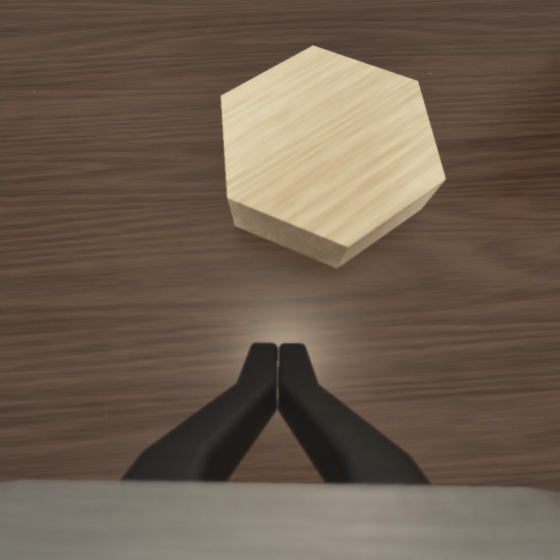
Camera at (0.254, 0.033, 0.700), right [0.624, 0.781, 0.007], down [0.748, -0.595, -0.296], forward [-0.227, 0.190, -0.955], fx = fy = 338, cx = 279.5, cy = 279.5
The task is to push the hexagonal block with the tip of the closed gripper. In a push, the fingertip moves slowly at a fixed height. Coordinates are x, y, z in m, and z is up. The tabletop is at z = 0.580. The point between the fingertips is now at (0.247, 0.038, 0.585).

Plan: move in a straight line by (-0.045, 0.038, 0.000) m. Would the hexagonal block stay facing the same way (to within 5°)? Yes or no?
No

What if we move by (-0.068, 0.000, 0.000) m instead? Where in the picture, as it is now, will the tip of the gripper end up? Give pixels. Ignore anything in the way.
(167, 215)
